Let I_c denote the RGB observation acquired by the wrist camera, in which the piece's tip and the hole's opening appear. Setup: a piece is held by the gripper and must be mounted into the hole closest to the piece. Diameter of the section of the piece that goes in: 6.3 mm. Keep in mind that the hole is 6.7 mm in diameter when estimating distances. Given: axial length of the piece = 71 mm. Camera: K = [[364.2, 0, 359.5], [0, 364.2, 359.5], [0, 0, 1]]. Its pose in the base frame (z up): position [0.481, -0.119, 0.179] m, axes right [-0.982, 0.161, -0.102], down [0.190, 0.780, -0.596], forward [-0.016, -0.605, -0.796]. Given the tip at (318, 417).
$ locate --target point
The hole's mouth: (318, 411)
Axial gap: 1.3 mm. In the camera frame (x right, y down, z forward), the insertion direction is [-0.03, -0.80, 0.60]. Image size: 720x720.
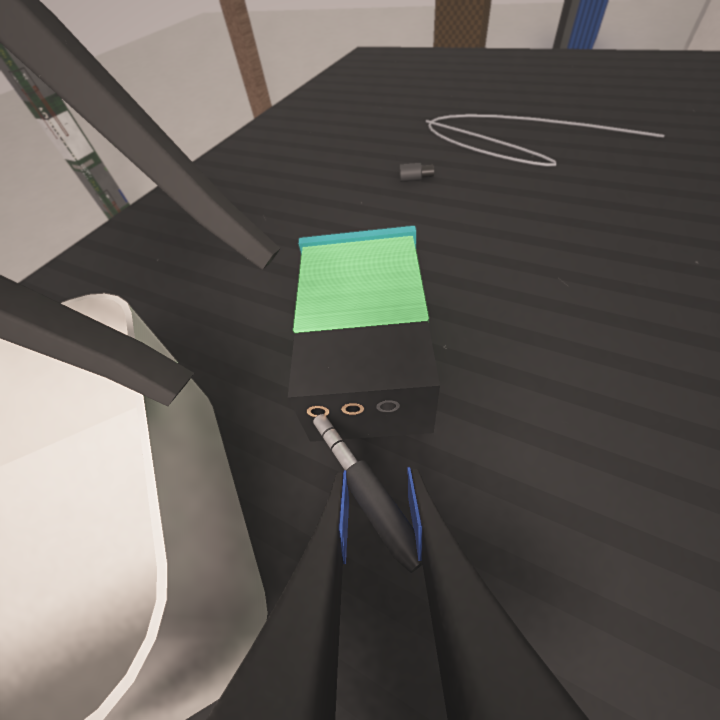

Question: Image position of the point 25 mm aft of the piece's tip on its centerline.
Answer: (347, 460)
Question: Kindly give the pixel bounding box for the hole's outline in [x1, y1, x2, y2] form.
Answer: [310, 407, 325, 415]
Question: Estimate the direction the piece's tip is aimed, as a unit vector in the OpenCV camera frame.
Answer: [-0.55, -0.62, 0.56]
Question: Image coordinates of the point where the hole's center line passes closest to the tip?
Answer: (317, 414)
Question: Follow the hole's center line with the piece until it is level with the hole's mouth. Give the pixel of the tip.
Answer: (318, 415)
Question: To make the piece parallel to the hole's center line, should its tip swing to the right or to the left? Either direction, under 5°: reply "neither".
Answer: right
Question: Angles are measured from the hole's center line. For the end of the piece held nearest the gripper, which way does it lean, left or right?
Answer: right
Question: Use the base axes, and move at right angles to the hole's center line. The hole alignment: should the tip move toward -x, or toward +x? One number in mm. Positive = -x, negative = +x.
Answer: 0.4
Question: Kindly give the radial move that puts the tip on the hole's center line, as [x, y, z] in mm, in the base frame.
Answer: [-0.4, 0.0, 3.2]
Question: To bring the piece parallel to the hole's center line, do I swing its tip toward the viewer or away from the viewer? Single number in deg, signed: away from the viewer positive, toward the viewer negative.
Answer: -9
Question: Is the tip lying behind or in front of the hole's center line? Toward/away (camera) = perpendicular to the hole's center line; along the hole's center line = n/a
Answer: behind
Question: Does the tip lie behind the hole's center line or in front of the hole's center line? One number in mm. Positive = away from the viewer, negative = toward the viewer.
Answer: 3.2
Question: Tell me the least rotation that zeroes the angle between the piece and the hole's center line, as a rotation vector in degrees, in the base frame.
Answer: [-1, 0, -32]
